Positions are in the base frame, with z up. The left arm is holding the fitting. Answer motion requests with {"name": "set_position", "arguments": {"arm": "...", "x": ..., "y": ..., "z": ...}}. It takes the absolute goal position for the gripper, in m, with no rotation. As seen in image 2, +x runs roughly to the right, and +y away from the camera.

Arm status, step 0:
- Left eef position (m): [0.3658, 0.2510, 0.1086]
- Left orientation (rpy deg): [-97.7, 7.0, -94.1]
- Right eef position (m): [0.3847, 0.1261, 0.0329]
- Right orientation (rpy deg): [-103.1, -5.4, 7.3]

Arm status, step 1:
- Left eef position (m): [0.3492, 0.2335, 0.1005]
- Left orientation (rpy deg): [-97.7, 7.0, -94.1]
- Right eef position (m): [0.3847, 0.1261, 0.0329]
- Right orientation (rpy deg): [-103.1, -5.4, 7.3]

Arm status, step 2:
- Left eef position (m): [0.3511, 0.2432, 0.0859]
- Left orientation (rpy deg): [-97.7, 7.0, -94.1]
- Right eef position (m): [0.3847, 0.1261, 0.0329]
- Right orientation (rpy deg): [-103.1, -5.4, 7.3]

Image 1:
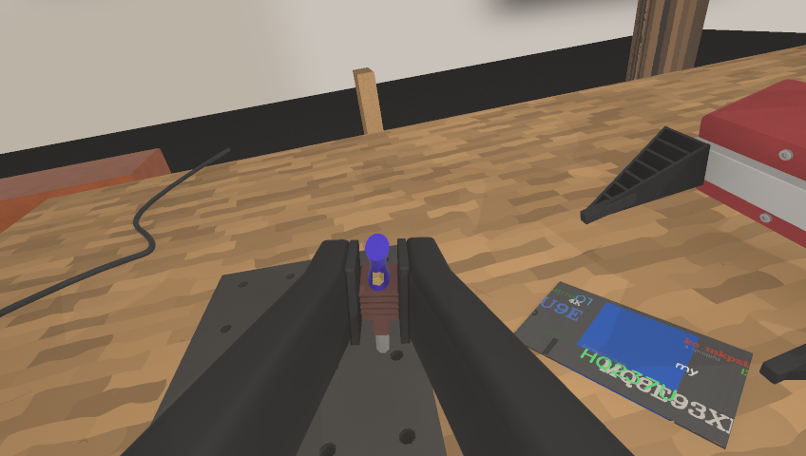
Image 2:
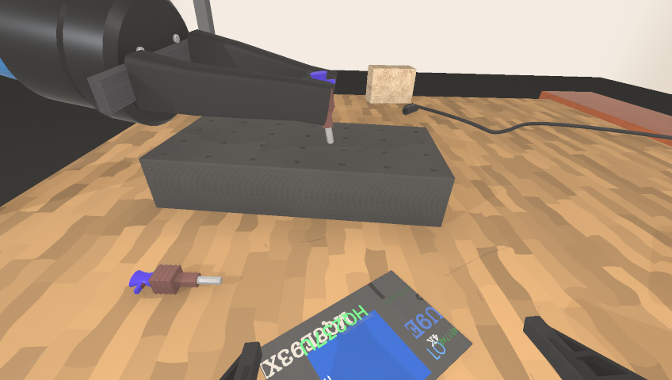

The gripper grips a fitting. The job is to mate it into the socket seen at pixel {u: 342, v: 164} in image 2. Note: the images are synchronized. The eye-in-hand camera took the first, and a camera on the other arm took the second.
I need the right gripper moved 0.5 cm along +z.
{"name": "set_position", "arguments": {"arm": "right", "x": 0.3847, "y": 0.1261, "z": 0.0379}}
